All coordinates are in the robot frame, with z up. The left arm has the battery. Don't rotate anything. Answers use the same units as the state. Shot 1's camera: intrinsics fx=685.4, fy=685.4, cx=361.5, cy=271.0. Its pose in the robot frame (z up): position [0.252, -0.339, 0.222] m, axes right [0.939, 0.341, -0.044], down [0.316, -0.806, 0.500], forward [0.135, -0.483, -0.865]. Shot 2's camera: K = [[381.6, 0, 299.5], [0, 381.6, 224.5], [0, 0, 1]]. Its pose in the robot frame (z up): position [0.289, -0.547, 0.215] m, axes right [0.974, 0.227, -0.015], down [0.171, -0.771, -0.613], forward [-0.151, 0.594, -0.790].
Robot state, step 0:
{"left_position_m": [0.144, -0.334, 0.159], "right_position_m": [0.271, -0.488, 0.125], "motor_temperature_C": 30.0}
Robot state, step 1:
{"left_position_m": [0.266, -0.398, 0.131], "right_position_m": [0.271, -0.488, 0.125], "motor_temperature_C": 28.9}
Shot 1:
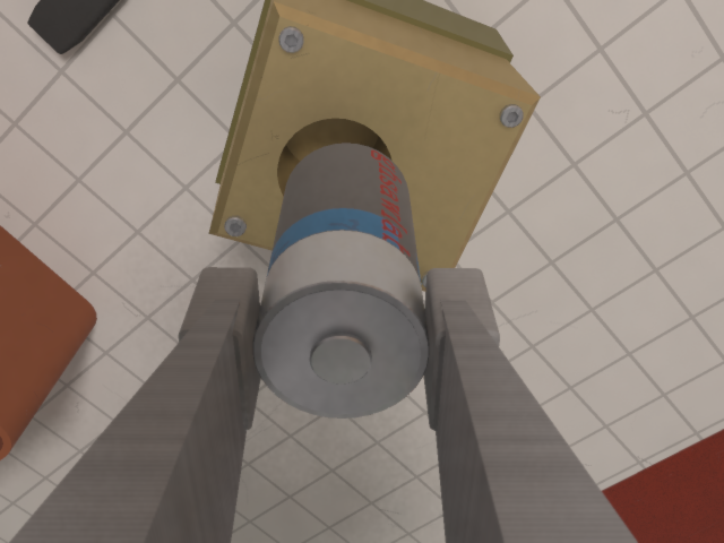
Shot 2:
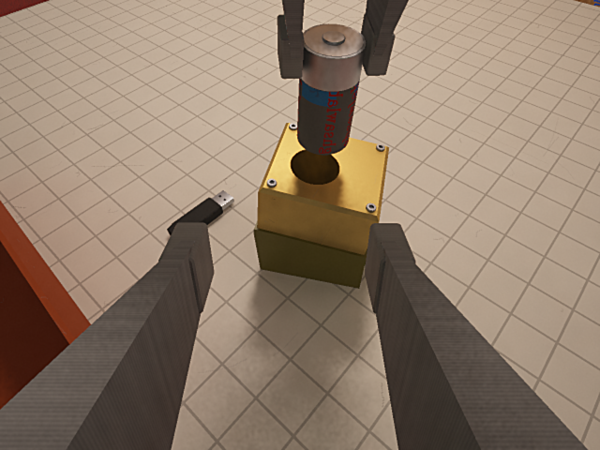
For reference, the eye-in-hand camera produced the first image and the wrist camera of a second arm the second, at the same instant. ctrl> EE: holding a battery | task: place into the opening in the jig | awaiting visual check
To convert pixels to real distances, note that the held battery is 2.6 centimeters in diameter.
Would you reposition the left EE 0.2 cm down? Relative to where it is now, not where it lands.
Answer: [0.000, 0.000, -0.002]
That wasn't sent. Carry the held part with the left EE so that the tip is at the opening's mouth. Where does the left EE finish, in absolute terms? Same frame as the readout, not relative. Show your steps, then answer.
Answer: Now at [0.266, -0.398, 0.131]
Move by [-0.003, -0.002, -0.018]
x: 0.266 - 0.003 = 0.263
y: -0.398 - 0.002 = -0.400
z: 0.131 - 0.018 = 0.113
Answer: [0.263, -0.400, 0.113]
